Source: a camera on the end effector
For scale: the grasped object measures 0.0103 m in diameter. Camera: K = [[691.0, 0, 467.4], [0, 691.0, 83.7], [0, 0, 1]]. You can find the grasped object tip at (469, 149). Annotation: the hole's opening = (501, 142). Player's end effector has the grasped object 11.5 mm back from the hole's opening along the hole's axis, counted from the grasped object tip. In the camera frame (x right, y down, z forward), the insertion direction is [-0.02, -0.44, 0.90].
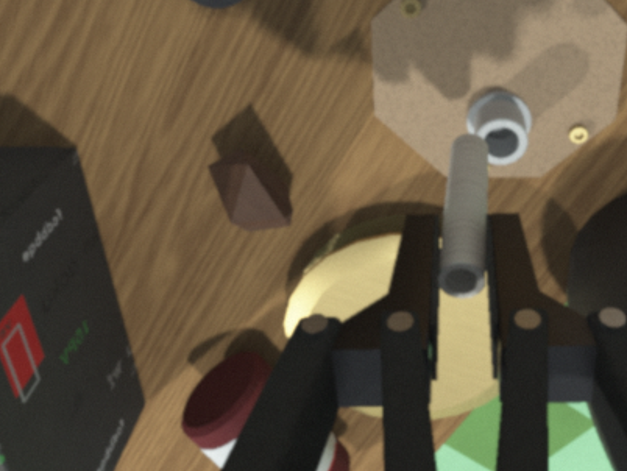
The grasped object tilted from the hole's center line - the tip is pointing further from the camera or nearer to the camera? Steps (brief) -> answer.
Tip at (469, 149)
30 mm back along its center line: (465, 220)
If it were straight, that would be at (472, 217)
The difference has a component of 3.0 px further from the camera
At about 3.46 px/mm, that's 3.0 / 3.46 = 0.9 mm
Its rear end leans asin(0.9 / 30) = 2° that way, so its tip points nearer to the camera
Answer: Nearer
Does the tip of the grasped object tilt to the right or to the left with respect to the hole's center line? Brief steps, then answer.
Tip at (469, 149)
30 mm back along its center line: (465, 220)
If it were straight, that would be at (472, 217)
The difference has a component of 7.1 px to the left
At about 4.26 px/mm, that's 7.1 / 4.26 = 1.7 mm
Its rear end leans asin(1.7 / 30) = 3° that way, so its tip points to the right
Answer: Right
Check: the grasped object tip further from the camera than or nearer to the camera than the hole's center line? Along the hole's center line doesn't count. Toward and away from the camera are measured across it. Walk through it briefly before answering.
Tip at (469, 149), hole at (501, 142)
Gap along the axis ≈ 11.5 mm
Pushed straight in, it lands at (468, 128)
Its miss has a component of 16.8 px nearer to the camera
Scale that way ≈ 2.98 px/mm
Offset = 16.8 / 2.98 = 5.6 mm
Answer: Nearer
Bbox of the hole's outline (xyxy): [483, 127, 519, 158]
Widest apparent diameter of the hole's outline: 36 px
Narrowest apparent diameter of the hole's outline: 31 px
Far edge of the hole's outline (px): (502, 158)
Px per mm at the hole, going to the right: 3.4
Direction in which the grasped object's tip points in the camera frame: [0.04, -0.47, 0.88]
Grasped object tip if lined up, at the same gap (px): (504, 164)
